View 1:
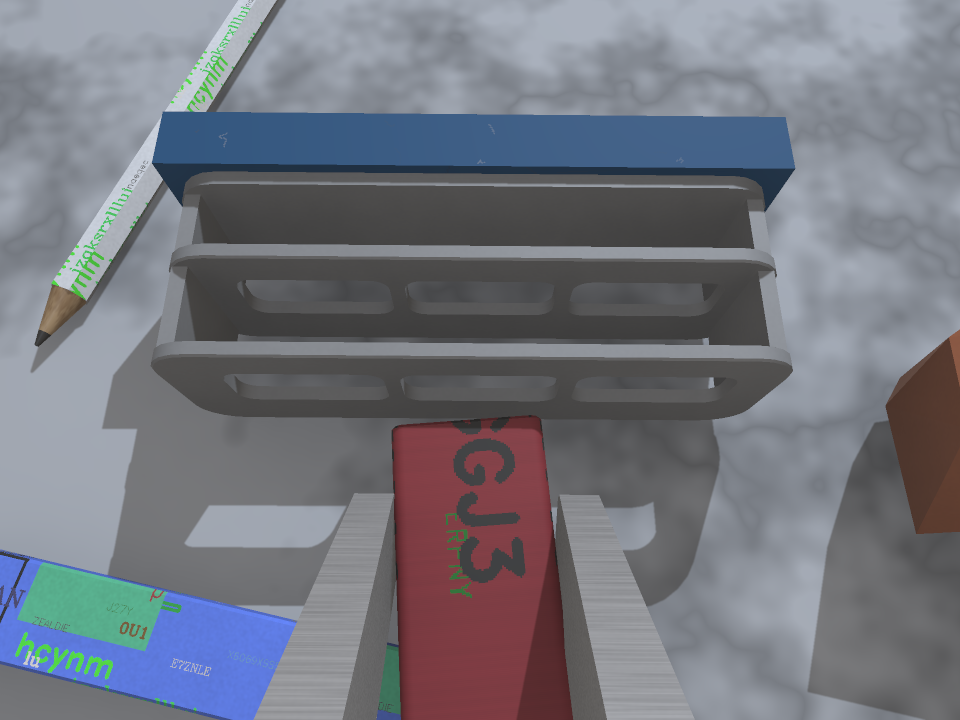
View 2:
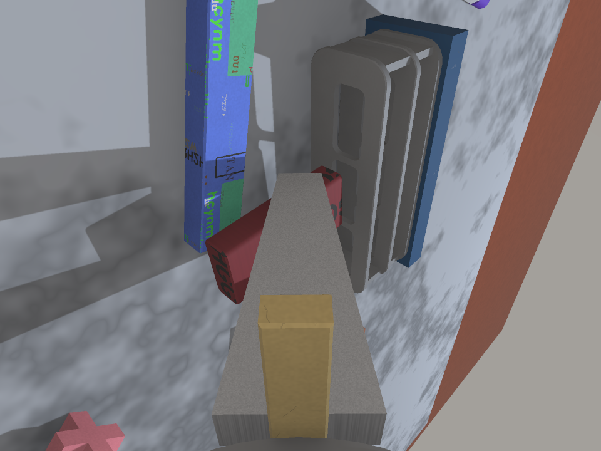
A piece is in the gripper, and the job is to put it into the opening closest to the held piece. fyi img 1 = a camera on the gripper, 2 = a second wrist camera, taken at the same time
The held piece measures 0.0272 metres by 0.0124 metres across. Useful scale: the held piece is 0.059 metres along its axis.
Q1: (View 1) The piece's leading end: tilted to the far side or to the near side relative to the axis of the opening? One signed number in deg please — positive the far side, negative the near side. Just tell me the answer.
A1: 0
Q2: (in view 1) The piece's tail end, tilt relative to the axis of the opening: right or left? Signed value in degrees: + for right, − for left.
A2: 5
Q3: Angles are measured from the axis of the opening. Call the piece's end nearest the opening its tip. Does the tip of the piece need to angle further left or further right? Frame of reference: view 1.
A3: Further right
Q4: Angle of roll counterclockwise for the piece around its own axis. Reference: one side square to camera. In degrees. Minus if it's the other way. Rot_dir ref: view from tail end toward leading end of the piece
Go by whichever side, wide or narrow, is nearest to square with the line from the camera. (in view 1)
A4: 0
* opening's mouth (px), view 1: (480, 389)
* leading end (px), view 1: (466, 428)
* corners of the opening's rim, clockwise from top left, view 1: (398, 375), (562, 376), (553, 401), (406, 400)
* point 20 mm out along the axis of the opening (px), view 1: (479, 494)
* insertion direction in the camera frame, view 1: [0.01, -0.93, 0.36]
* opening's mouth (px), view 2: (343, 193)
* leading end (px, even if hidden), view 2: (332, 195)
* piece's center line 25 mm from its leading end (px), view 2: (290, 225)
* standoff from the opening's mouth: 7.7 mm
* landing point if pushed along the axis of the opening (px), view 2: (343, 188)
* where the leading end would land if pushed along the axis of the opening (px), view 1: (467, 389)
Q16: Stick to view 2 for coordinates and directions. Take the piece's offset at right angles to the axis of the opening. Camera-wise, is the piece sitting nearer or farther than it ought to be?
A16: nearer
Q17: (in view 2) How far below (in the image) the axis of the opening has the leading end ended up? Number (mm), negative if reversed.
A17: -1.8
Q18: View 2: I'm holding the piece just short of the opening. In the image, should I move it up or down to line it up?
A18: down
